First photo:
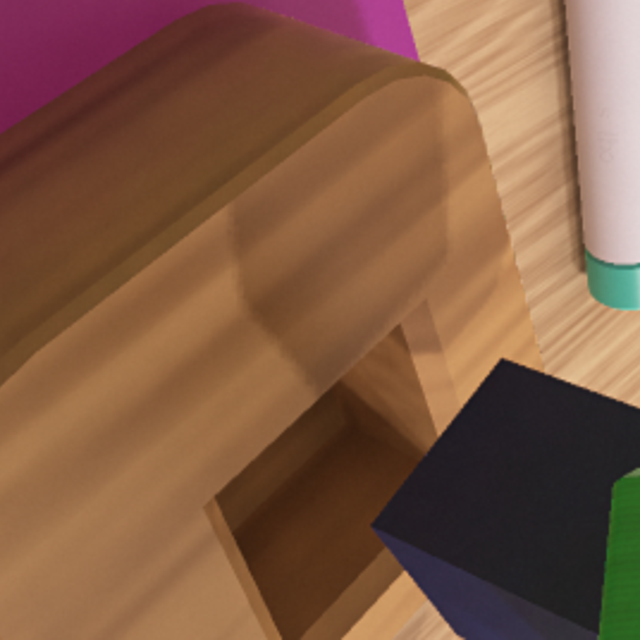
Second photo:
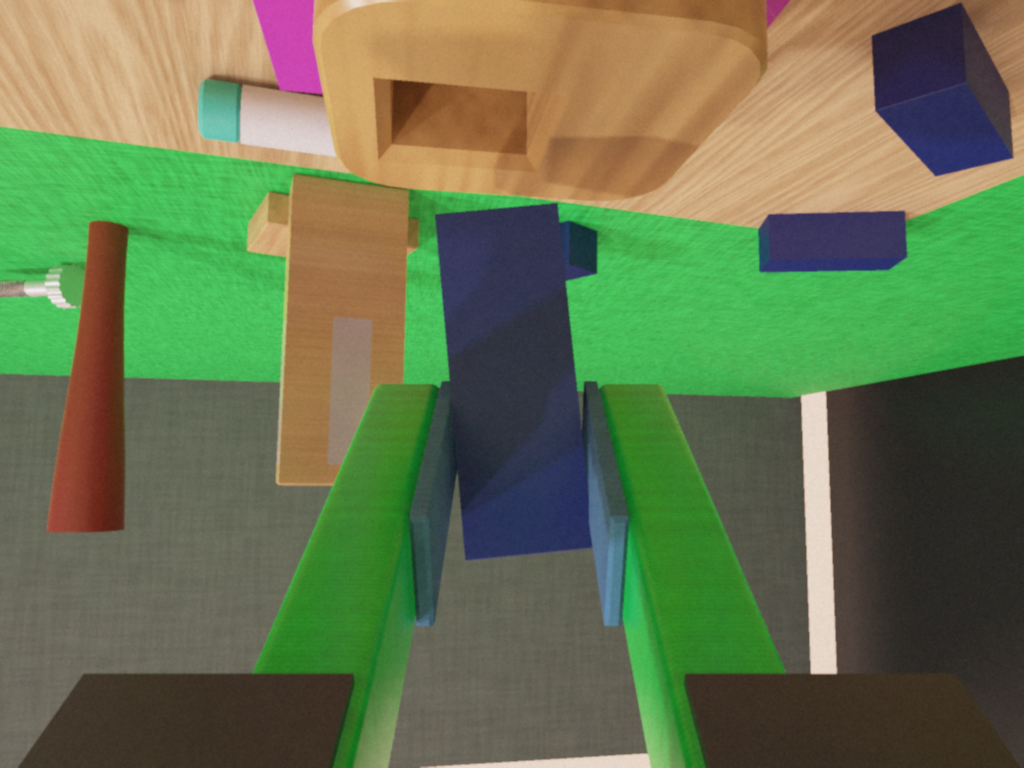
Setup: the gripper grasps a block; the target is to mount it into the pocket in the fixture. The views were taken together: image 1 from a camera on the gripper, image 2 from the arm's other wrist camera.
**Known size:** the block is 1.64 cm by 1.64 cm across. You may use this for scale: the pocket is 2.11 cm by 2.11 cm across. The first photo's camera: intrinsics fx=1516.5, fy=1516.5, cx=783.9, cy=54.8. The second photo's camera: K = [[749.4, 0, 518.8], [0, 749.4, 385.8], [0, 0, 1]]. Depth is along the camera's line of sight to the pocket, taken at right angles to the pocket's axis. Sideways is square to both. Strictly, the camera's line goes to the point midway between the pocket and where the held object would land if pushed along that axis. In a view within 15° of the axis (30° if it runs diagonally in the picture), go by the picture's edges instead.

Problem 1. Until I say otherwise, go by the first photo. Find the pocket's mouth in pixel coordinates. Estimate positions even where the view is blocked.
[360, 493]
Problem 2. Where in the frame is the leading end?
[477, 496]
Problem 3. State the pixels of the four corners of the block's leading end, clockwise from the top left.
[500, 356], [570, 471], [455, 634], [368, 525]
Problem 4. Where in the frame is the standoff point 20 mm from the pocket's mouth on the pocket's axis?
[538, 589]
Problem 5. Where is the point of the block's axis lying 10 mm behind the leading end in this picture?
[570, 536]
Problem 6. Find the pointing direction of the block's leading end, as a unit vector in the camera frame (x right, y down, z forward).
[-0.83, -0.16, 0.54]
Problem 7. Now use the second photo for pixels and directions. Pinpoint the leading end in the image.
[497, 227]
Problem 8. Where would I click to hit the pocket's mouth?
[465, 131]
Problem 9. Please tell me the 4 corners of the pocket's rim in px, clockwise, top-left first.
[389, 87], [553, 101], [526, 166], [390, 156]
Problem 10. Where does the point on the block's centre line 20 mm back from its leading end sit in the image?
[511, 365]
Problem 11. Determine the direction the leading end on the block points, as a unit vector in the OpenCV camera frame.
[-0.10, -0.99, 0.10]
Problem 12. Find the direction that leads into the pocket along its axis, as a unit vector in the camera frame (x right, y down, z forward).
[0.01, -0.99, 0.12]
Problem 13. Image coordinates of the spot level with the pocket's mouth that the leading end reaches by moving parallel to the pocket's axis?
[499, 140]
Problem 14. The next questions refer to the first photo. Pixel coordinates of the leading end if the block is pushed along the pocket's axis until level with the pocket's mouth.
[363, 437]
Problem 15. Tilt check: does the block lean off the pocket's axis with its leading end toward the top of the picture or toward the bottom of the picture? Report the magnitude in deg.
2 degrees down
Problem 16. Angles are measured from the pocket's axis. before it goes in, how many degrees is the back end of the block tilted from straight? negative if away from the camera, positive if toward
+6°
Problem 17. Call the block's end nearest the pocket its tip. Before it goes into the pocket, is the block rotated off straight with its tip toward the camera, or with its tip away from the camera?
It's rotated with its tip away from the camera.
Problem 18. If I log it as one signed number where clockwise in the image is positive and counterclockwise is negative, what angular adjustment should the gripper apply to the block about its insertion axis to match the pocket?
9°
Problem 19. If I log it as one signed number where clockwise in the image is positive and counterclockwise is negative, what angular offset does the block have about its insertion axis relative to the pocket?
-9°
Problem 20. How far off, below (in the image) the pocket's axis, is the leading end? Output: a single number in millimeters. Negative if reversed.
-4
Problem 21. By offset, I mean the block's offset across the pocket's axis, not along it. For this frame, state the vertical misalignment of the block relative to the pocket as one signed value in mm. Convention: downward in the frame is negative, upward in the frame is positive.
+4 mm
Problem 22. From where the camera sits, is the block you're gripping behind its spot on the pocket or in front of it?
In front
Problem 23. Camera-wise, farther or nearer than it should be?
Nearer
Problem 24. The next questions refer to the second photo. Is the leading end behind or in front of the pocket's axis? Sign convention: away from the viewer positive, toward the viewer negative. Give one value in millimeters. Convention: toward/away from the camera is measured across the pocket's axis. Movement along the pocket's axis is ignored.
3
